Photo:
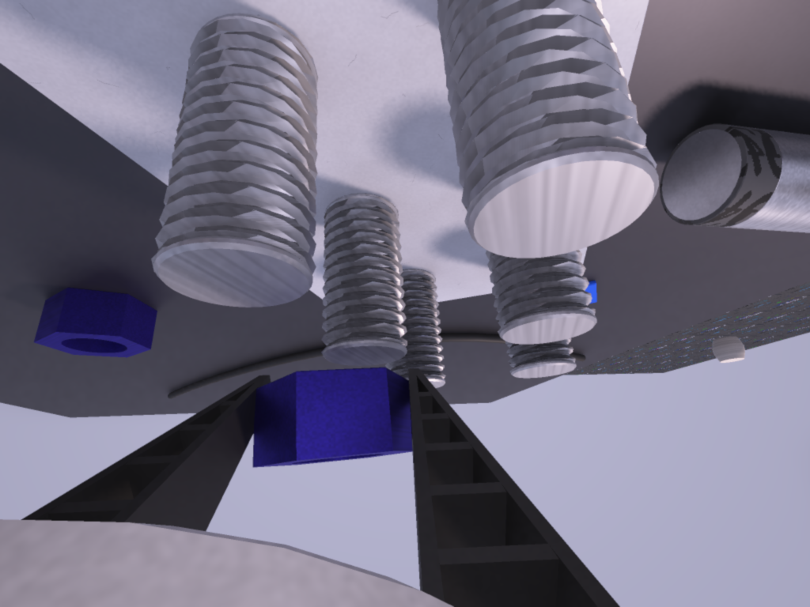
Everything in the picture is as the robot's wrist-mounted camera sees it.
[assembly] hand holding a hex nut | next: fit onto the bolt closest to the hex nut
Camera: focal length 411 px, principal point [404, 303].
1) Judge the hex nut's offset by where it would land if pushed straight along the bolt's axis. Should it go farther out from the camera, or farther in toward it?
Farther in toward the camera, 9.9 mm.
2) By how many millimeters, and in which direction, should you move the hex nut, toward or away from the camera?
9.9 mm toward the camera
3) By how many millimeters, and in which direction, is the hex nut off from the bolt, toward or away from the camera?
9.9 mm away from the camera
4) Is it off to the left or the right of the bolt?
left
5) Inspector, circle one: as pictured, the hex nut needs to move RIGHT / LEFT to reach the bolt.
Right
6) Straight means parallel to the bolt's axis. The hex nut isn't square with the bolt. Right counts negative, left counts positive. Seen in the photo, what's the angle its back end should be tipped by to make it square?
2°
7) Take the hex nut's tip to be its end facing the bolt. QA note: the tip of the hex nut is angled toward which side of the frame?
Left
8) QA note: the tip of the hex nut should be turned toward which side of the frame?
Right
